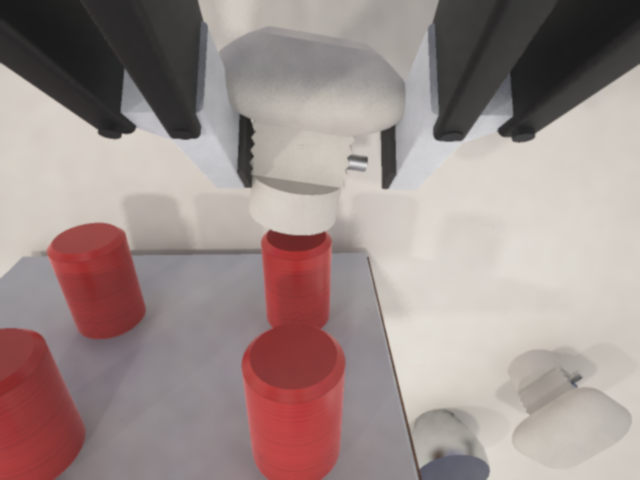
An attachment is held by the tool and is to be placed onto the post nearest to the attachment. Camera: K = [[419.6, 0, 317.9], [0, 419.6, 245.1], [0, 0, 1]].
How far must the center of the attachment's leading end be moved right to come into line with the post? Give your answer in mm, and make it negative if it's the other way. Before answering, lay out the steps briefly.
Leading end at (292,213), post at (296,235)
Gap along the axis ≈ 6.3 mm
Pushed straight on, it lands at (293,228)
Its miss has a component of 3.2 px left
Scale that way ≈ 2.85 px/mm
Offset = 3.2 / 2.85 = 1.1 mm
Answer: 1.1

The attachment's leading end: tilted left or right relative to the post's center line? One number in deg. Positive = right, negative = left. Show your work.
Leading end at (292,213)
50 mm back along its center line: (314,59)
If it were straight, that would be at (288,57)
The difference has a component of 25.7 px right
At about 3.51 px/mm, that's 25.7 / 3.51 = 7.3 mm
Its rear end leans asin(7.3 / 50) = 8° that way, so its leading end points left
Answer: -8

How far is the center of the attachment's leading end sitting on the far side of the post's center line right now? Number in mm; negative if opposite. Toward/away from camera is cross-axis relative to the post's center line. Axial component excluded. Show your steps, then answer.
Leading end at (292,213), post at (296,235)
Gap along the axis ≈ 6.3 mm
Pushed straight on, it lands at (293,228)
Its miss has a component of 6.7 px away from the camera
Scale that way ≈ 1.44 px/mm
Offset = 6.7 / 1.44 = 4.7 mm
Answer: 4.7

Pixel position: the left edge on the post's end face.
(266,236)

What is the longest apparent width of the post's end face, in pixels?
60 px

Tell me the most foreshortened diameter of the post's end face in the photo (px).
30 px

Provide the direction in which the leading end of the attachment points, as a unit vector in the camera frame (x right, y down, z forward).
[-0.15, 0.84, 0.52]

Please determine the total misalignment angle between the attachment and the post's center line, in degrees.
8°
